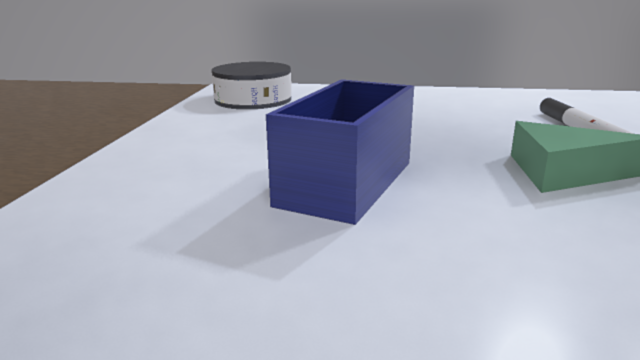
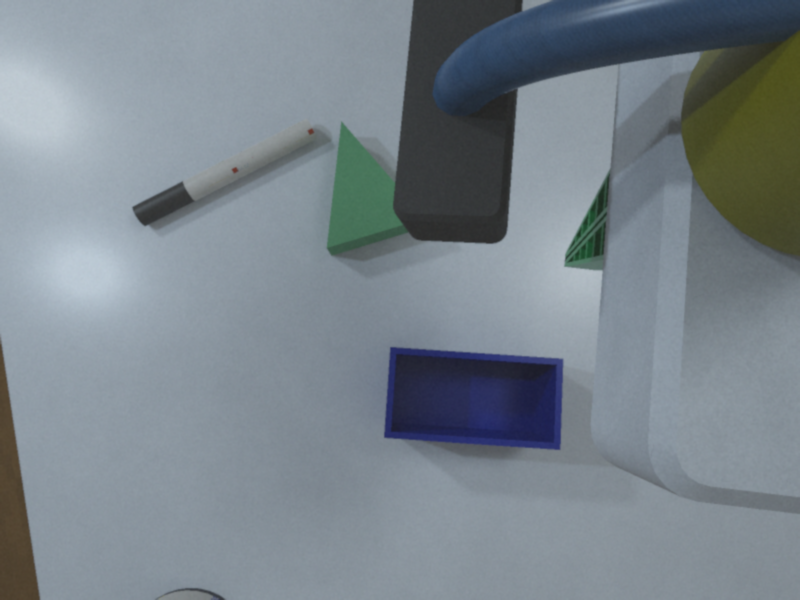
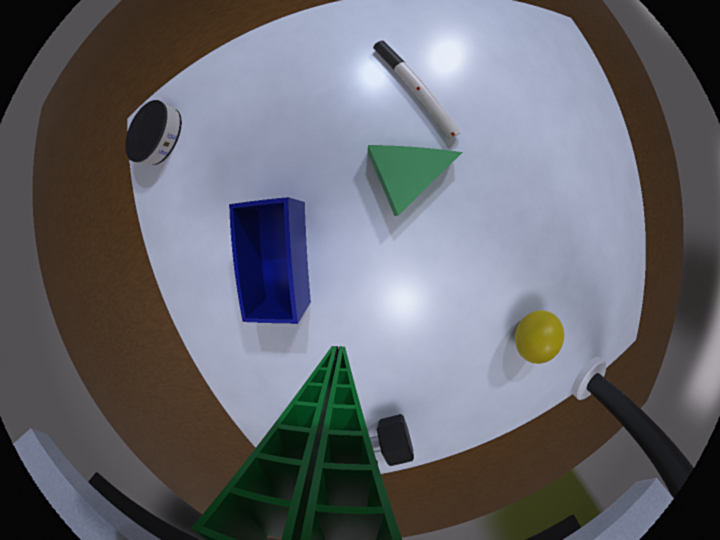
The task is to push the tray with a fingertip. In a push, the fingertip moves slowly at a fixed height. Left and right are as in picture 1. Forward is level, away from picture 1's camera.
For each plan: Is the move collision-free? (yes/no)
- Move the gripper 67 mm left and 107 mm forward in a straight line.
yes
